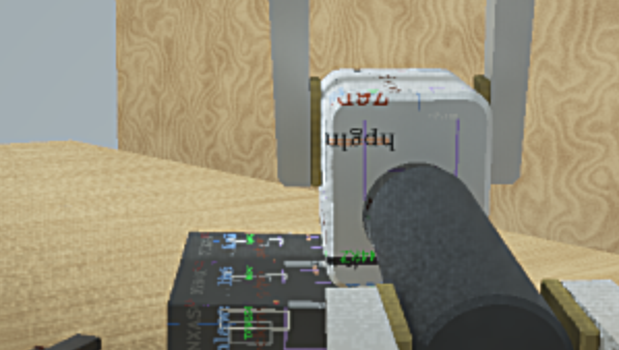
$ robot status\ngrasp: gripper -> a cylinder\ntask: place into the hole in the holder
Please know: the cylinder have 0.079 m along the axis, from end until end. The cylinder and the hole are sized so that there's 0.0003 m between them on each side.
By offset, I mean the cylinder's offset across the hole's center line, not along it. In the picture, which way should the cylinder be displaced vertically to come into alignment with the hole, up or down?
Down
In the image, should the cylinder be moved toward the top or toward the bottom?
Bottom
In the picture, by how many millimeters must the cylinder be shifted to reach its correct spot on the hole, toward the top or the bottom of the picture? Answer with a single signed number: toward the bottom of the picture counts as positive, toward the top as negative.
+2 mm
